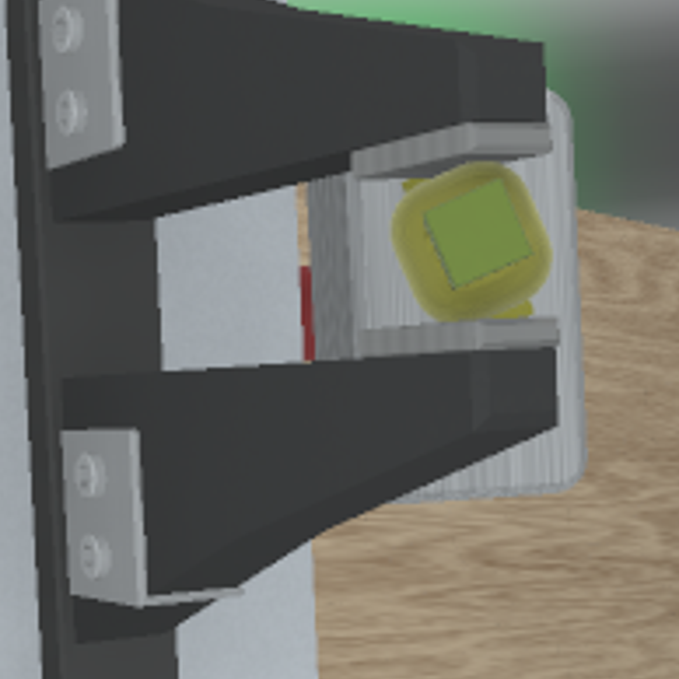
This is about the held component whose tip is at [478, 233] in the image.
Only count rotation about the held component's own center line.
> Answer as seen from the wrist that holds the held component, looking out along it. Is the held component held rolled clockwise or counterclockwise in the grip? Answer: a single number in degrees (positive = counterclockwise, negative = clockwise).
-20.7
